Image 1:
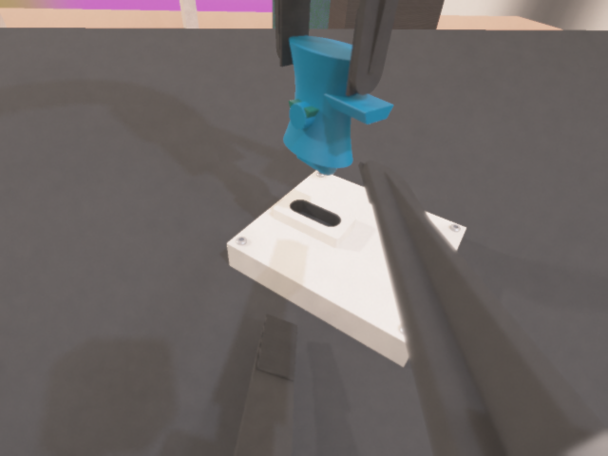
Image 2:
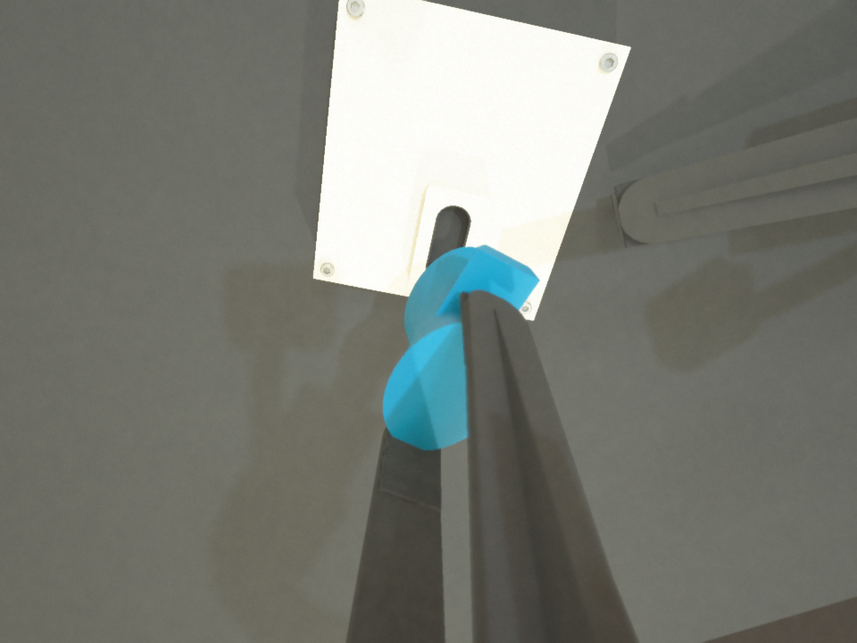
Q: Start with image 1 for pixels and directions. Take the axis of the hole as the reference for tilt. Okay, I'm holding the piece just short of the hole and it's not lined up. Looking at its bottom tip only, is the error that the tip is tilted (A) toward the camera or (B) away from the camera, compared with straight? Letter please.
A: A
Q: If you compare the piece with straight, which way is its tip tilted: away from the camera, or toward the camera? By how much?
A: Toward the camera, 2 degrees
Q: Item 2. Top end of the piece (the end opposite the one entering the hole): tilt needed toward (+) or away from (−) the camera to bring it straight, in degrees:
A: 2°
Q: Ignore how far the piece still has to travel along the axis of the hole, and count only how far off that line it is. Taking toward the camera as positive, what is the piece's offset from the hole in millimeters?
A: 1.2 mm
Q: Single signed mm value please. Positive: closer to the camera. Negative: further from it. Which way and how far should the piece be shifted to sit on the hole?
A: -1.2
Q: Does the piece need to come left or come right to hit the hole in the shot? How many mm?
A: Right, 2.6 mm
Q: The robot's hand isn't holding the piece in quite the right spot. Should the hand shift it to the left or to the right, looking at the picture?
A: It should shift it to the right.
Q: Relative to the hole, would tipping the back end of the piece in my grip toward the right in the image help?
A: No
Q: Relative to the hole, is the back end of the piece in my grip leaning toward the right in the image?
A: Yes
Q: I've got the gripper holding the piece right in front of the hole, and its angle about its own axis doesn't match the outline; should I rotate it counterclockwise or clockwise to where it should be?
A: Rotate it 16° counterclockwise.
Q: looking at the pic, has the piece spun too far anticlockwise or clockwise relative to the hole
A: clockwise
